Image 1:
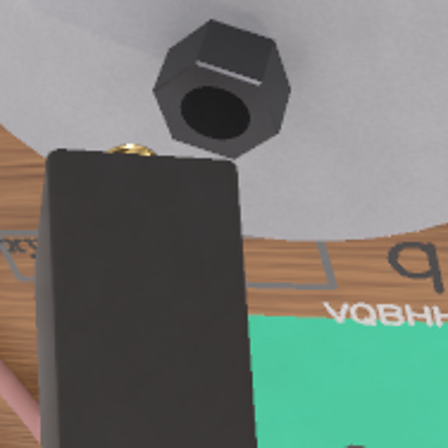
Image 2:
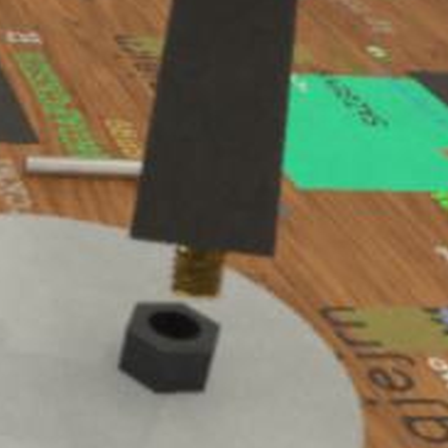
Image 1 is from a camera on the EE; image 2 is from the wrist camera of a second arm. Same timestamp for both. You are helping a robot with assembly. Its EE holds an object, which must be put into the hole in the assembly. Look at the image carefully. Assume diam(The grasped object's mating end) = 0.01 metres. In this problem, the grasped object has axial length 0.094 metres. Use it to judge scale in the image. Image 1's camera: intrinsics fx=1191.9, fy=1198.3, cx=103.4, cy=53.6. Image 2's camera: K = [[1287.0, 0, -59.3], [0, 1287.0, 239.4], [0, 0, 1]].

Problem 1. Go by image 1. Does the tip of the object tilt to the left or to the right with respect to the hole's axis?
left
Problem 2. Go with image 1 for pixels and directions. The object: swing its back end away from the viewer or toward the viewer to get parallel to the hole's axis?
away
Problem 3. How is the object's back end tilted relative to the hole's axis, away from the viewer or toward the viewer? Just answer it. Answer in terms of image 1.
toward
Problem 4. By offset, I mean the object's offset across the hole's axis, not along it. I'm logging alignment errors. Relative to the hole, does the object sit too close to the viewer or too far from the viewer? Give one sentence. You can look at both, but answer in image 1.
It sits too far from the viewer.
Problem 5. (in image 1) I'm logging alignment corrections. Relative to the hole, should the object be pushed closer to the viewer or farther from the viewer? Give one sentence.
It should be pushed closer to the viewer.
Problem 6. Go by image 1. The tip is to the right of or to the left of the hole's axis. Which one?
left
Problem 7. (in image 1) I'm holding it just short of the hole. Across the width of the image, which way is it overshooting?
To the left.
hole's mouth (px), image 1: (215, 113)
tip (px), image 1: (129, 167)
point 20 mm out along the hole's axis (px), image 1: (183, 210)
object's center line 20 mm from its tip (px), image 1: (135, 273)
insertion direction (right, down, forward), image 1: [0.29, -0.63, 0.72]
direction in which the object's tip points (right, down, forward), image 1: [-0.02, -0.62, 0.78]
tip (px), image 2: (194, 294)
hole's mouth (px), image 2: (174, 325)
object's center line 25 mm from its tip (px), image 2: (213, 160)
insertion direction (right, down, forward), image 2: [-0.11, 0.87, 0.49]
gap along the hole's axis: 13.2 mm
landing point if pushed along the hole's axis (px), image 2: (180, 352)
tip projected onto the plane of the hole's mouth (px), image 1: (152, 106)
